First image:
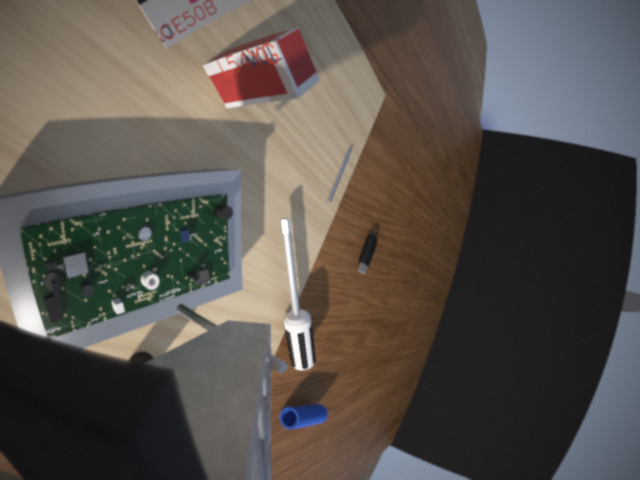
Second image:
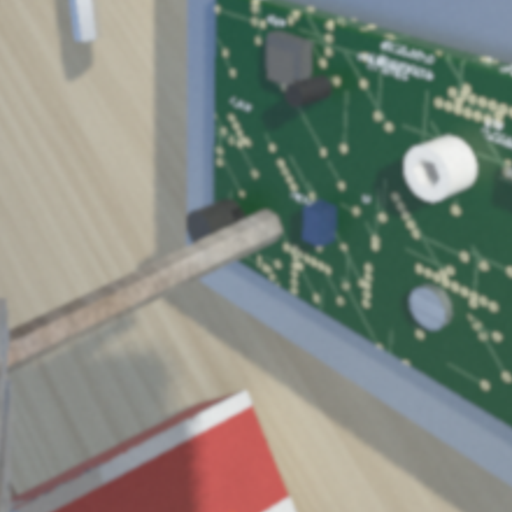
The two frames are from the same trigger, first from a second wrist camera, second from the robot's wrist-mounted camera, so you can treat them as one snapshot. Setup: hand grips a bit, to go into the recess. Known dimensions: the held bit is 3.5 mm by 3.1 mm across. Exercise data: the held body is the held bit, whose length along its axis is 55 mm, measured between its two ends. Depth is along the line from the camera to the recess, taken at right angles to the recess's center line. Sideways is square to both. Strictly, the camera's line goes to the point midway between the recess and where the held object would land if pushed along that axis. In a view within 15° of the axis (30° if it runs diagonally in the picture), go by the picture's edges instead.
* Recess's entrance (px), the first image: (152, 282)
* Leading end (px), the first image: (180, 307)
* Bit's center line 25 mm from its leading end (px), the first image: (216, 330)
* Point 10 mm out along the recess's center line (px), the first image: (161, 289)
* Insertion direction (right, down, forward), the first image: [-0.79, -0.21, 0.57]
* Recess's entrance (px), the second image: (426, 173)
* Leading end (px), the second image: (272, 224)
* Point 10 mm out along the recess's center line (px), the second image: (373, 195)
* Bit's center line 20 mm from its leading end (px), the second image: (123, 296)
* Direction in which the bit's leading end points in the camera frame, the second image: [0.79, -0.24, 0.56]
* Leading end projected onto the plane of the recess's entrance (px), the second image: (428, 162)
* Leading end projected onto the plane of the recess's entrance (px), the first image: (152, 285)
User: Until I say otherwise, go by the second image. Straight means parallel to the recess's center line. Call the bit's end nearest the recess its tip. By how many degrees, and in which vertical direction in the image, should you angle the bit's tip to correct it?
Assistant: 3° down
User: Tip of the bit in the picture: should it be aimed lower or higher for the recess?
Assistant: lower
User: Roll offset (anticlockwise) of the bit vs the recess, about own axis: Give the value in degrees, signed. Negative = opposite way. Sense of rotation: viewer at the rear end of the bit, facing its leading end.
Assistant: 0
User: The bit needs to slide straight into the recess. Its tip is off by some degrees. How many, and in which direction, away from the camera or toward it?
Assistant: 3 degrees, toward the camera.
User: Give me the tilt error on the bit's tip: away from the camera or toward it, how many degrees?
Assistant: Toward the camera, 3°
